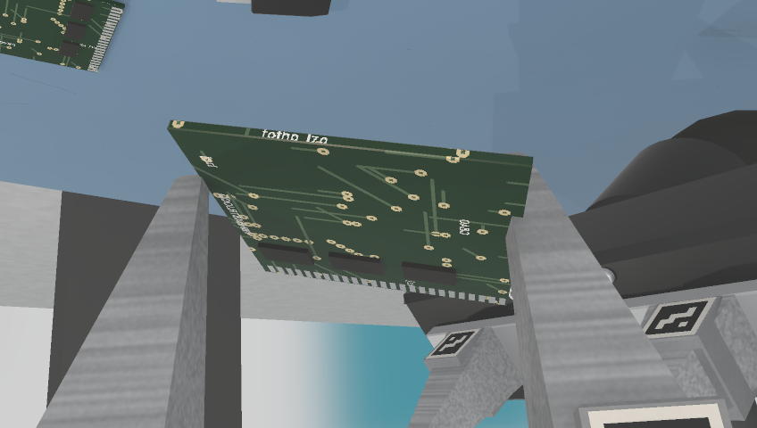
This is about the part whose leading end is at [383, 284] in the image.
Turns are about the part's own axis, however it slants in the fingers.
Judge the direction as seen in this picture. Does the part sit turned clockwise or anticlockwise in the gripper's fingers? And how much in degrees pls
clockwise, 14°
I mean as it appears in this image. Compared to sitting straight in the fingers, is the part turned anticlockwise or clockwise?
clockwise
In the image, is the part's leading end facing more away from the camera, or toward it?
away
